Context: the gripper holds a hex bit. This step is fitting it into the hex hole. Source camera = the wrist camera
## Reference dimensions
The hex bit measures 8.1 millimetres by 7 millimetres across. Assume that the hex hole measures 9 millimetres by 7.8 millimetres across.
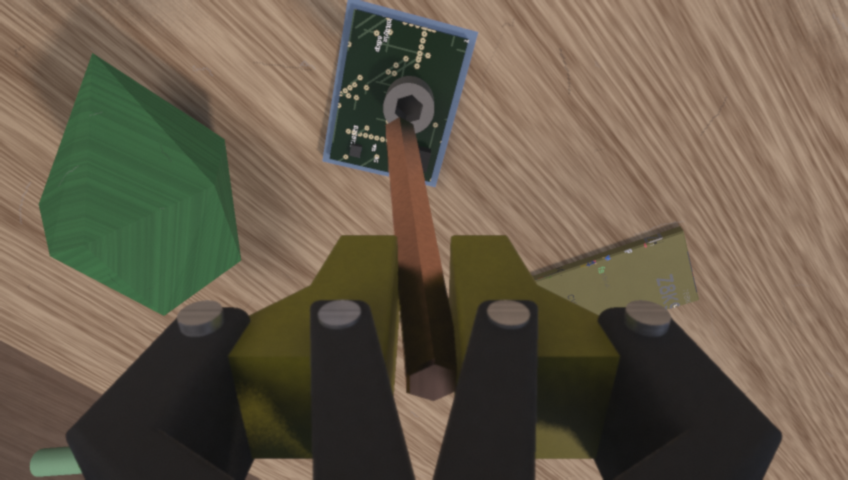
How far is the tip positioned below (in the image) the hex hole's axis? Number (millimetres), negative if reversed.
-0.5
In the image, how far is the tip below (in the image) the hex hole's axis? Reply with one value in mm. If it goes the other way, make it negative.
-0.5
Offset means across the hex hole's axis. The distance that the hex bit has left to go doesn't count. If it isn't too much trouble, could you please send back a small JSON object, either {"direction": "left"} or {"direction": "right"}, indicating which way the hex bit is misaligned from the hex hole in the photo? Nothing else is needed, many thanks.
{"direction": "left"}
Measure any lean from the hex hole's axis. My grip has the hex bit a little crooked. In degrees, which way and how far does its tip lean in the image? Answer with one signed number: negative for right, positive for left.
5°
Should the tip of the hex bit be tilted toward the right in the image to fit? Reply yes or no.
yes
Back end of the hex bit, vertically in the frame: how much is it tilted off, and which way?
6°, down
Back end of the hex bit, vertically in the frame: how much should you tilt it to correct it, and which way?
6°, up
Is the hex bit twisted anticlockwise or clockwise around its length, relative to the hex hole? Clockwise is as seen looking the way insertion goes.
anticlockwise
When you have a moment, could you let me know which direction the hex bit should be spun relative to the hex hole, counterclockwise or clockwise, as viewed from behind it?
Clockwise
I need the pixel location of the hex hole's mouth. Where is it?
[408, 109]
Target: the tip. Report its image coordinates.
[399, 131]
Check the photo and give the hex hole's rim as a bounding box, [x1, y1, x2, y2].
[394, 94, 422, 123]
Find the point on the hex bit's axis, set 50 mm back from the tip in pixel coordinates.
[415, 244]
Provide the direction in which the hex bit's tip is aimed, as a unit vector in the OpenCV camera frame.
[-0.09, -0.57, 0.82]
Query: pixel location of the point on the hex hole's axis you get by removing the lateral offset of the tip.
[406, 133]
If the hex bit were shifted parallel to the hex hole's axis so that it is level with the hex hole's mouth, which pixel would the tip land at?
[403, 107]
